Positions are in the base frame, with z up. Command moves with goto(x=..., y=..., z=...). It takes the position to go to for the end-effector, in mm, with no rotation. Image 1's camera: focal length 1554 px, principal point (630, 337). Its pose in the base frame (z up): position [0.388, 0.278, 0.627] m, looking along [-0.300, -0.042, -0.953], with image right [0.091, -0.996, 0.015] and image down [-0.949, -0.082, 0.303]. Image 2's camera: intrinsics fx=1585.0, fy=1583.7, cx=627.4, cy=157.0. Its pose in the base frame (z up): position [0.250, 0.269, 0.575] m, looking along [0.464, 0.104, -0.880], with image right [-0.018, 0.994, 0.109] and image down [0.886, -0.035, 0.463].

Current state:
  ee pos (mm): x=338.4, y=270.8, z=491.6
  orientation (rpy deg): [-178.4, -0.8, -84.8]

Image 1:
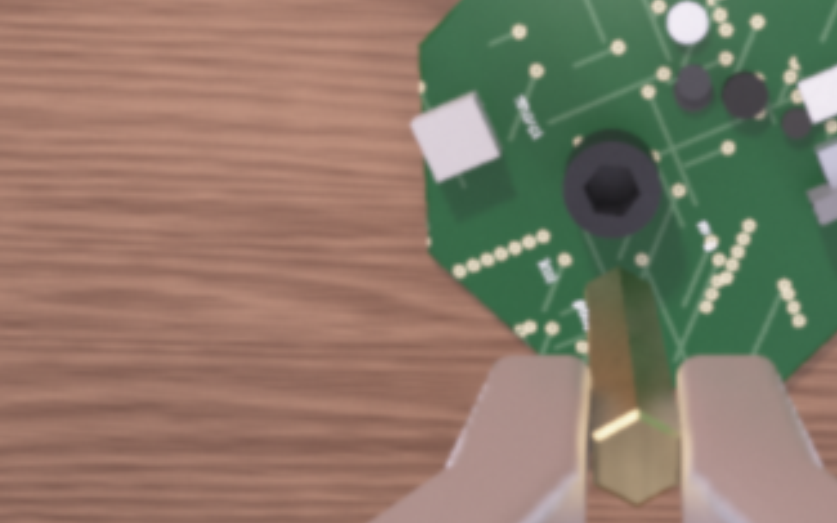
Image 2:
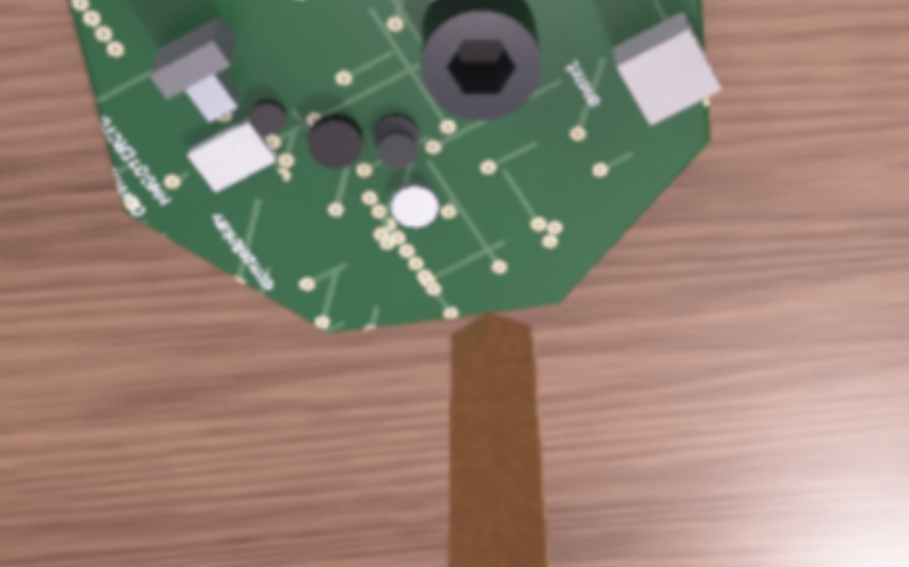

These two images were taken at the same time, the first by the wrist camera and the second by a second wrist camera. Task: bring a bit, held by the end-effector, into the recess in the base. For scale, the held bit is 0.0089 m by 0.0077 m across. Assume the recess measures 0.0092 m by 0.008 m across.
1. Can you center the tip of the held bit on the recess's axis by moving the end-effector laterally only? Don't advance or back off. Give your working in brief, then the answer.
Now at x=338.4, y=270.8, z=491.6
Move by x=-0.4, y=0.6, z=0.0
x: 338.4 - 0.4 = 338.0
y: 270.8 + 0.6 = 271.4
z: 491.6 + 0.0 = 491.6
Answer: goto(x=338.0, y=271.4, z=491.6)
